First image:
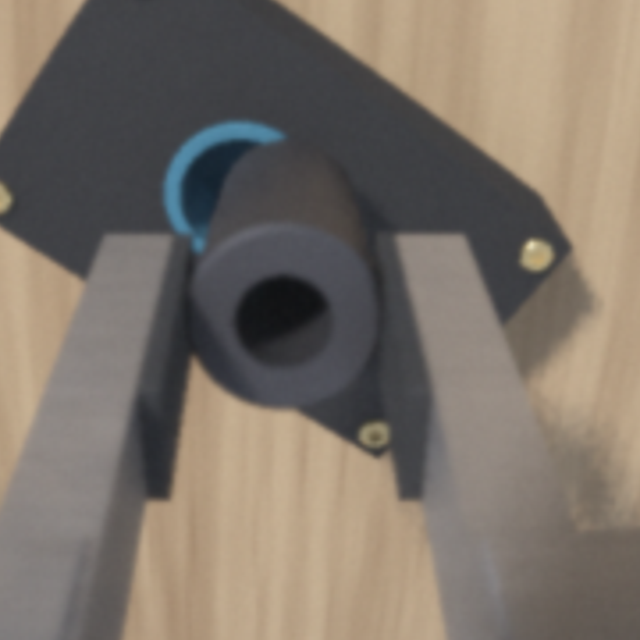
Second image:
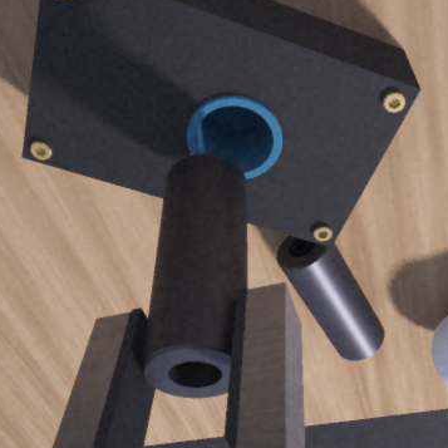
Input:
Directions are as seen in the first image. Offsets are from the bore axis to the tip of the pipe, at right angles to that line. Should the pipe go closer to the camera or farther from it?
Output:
Farther

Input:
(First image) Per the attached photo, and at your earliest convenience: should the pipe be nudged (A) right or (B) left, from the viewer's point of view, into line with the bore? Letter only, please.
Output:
B

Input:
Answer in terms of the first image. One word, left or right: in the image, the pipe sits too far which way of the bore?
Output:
right

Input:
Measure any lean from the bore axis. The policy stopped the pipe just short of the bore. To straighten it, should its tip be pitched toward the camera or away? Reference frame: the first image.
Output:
Its tip should be pitched toward the camera.
